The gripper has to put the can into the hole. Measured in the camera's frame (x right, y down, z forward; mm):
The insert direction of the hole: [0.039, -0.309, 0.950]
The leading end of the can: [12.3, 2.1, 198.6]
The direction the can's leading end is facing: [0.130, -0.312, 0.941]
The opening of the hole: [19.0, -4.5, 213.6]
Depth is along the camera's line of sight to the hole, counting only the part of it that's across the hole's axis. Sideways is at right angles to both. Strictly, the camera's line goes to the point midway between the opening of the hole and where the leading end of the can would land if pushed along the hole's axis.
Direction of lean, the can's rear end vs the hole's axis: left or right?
left
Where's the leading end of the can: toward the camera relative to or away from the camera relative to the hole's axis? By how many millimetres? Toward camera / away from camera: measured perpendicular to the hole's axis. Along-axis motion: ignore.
away, 0.8 mm
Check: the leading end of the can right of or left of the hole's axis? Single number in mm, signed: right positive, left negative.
-6.1
